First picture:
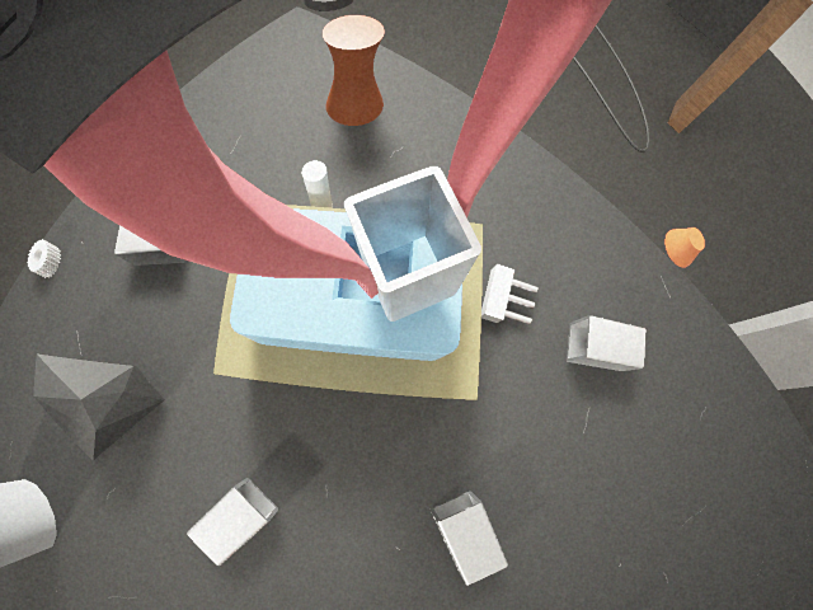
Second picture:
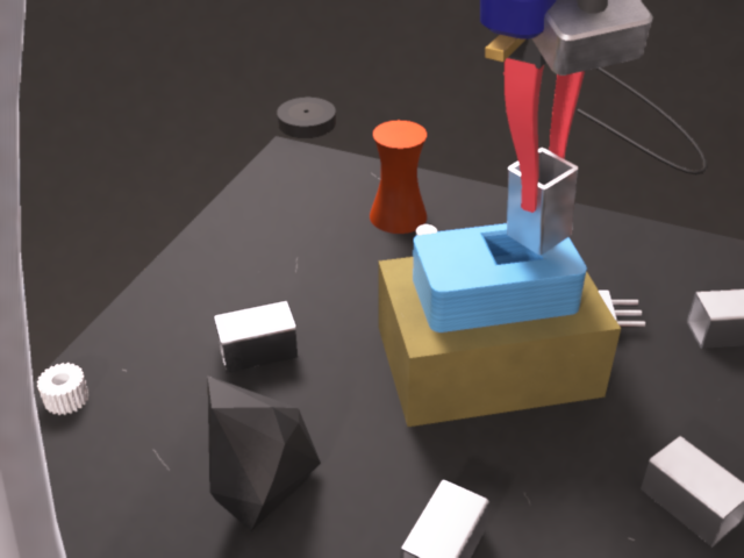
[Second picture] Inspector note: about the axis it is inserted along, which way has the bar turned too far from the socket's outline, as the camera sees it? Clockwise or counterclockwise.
counterclockwise

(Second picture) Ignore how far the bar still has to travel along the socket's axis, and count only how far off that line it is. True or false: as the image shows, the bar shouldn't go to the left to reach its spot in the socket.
False

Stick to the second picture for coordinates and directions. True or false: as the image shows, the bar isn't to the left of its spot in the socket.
True

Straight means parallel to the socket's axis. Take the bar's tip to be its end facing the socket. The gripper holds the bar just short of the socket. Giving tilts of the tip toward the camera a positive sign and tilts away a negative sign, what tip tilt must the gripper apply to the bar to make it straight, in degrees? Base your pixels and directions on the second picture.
+3.9°

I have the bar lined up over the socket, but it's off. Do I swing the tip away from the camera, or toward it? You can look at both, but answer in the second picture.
Toward the camera.

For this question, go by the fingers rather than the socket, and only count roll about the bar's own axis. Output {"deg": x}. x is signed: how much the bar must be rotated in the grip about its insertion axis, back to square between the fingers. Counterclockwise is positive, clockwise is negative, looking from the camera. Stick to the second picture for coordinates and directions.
{"deg": 17.8}

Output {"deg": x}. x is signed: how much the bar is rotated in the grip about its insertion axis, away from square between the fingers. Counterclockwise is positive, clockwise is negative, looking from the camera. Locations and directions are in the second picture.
{"deg": -17.8}

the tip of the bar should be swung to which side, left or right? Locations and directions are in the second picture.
left

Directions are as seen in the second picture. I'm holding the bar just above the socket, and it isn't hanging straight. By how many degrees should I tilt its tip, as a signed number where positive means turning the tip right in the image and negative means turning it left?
-3.7°

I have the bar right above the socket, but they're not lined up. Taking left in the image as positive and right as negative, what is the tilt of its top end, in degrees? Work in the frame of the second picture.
3.7°
